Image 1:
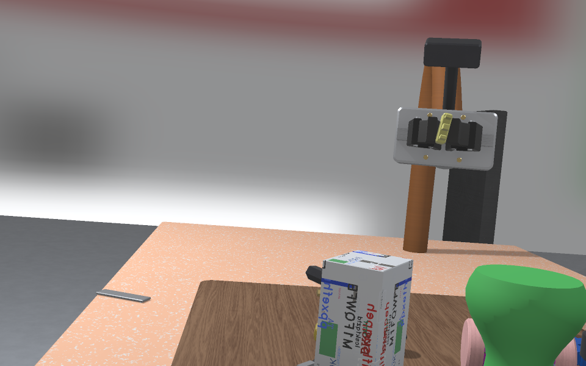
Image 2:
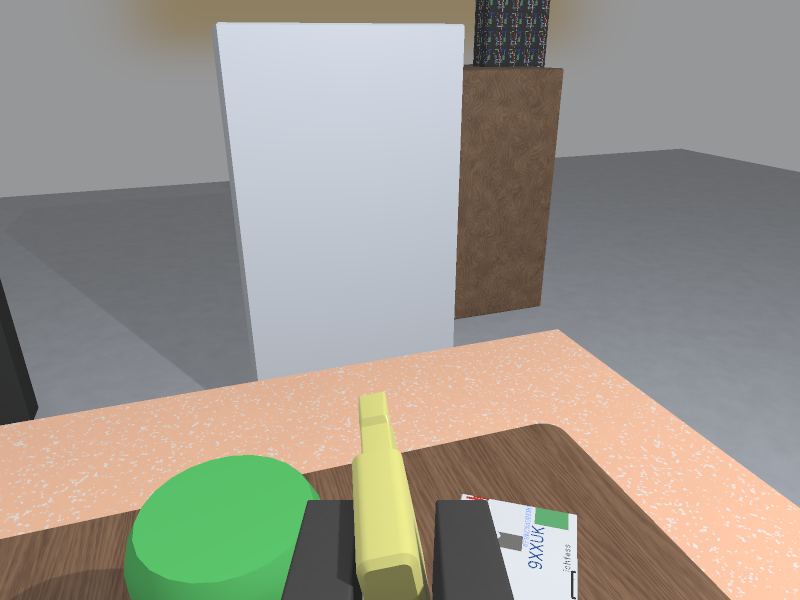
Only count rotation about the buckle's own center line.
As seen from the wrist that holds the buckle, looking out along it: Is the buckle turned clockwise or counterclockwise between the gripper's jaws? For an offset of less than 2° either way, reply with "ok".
Counterclockwise
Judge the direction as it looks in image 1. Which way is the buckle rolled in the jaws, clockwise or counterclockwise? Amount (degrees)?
Clockwise, 10°
